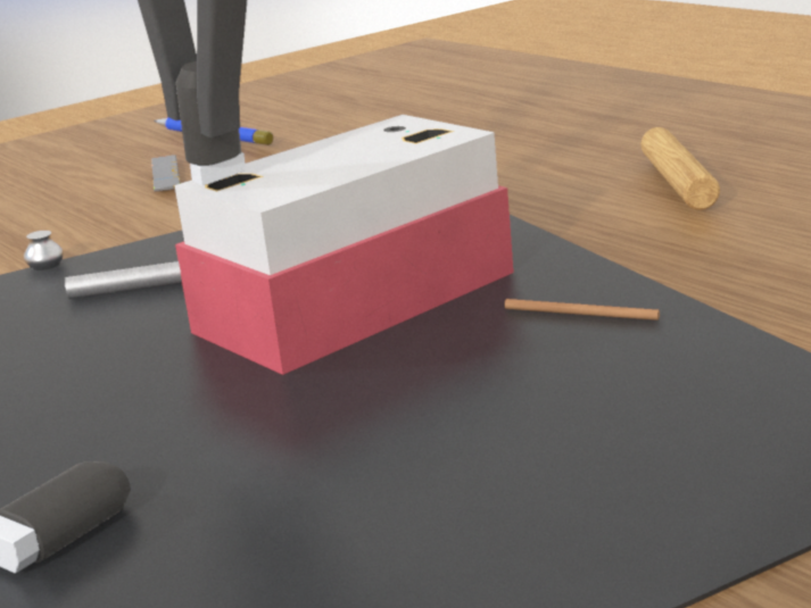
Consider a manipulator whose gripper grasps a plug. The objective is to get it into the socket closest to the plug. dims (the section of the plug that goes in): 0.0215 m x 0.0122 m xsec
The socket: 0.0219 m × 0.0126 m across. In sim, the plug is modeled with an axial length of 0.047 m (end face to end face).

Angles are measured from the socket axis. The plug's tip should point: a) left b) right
b
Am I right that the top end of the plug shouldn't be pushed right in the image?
Yes
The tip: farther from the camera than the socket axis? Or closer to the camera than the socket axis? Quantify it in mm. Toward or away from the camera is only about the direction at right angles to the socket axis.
Closer, 0.2 mm
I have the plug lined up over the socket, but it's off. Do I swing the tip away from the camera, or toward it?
Toward the camera.
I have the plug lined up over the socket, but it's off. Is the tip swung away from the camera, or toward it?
Away from the camera.
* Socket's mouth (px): (230, 181)
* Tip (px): (215, 174)
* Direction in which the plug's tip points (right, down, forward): [0.01, 0.87, 0.50]
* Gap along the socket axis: 4.0 mm
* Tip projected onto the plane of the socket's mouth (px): (217, 183)
